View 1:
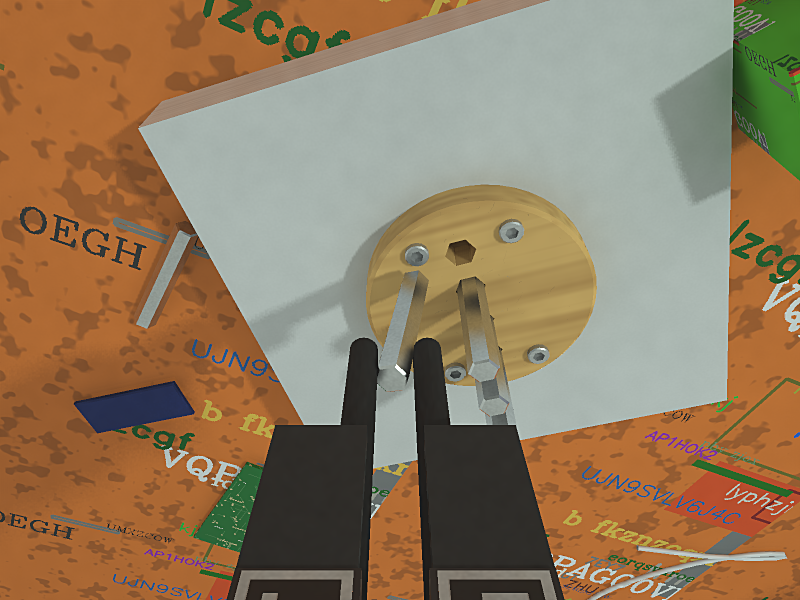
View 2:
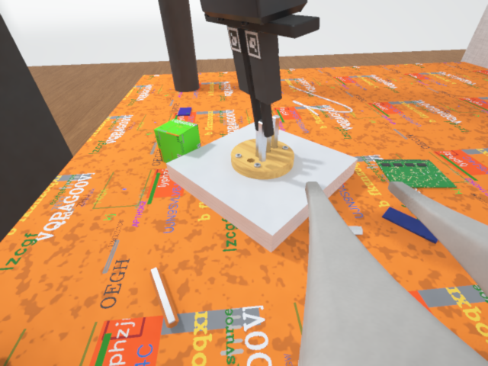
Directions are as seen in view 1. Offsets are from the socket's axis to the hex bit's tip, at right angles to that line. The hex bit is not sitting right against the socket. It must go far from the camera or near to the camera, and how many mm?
Near to the camera, by 4.2 mm.
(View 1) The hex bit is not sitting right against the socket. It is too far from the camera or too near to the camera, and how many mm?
Too far from the camera, by 4.2 mm.
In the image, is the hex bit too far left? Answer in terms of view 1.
Yes
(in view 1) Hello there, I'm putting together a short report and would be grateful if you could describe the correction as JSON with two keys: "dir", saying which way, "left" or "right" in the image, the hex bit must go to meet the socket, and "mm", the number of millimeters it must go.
{"dir": "right", "mm": 13.5}
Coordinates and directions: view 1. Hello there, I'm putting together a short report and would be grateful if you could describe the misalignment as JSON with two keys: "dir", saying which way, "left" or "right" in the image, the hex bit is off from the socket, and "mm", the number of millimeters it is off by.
{"dir": "left", "mm": 13.5}
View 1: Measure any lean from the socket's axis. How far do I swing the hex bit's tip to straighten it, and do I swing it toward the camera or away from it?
7°, toward the camera
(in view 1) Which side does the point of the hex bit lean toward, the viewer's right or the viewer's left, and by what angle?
The viewer's right, 7°
